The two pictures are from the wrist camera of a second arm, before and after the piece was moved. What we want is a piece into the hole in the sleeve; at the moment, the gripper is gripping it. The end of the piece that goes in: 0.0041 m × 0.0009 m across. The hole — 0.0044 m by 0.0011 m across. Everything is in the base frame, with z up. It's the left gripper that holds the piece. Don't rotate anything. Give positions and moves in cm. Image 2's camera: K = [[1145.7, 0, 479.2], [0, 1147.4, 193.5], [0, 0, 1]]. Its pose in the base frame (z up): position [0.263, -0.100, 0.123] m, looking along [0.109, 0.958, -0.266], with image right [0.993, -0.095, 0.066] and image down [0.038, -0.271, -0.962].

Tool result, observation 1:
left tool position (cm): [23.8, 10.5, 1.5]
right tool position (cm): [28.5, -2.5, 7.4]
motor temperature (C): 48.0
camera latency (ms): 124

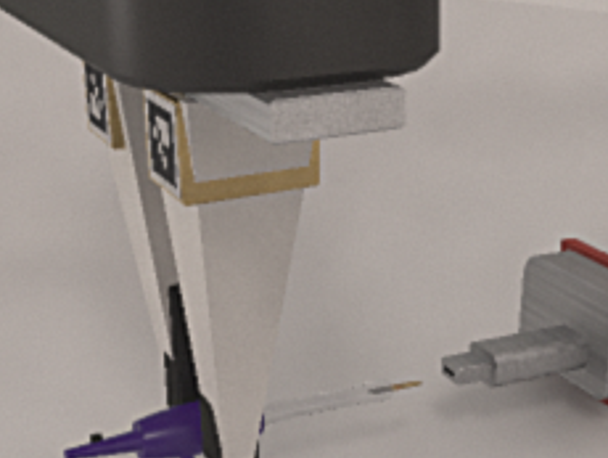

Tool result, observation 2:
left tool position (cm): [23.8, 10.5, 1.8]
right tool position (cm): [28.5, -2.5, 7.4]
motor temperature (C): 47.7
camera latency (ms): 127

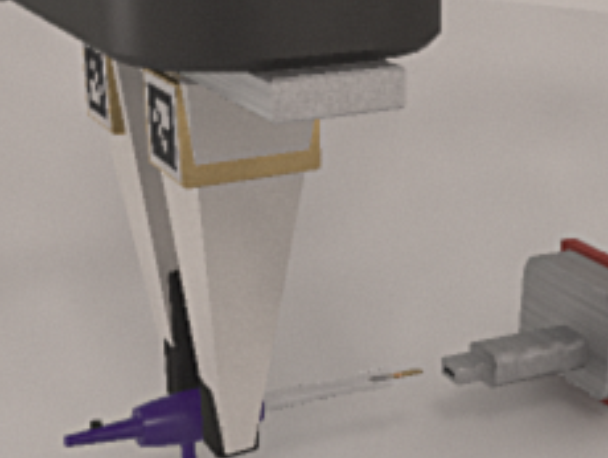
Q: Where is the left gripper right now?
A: [23.8, 10.5, 1.8]
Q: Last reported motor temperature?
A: 47.7 C
